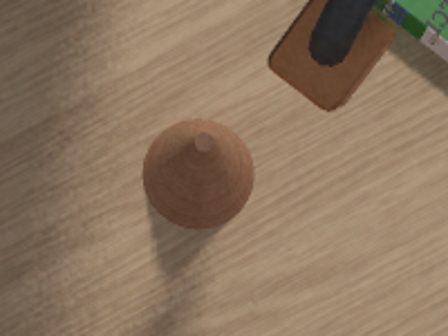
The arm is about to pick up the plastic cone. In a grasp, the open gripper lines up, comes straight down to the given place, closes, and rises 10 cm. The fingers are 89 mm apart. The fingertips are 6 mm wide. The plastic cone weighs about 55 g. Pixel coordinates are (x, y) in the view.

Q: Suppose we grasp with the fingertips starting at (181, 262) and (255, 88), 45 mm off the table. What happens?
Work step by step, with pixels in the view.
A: Way in: clear.
The fingers overlap it by 11 mm from their tips.
They meet a corner or a slope.
That's too steep for friction to hold.
Answer: It slips out as the fingers close.
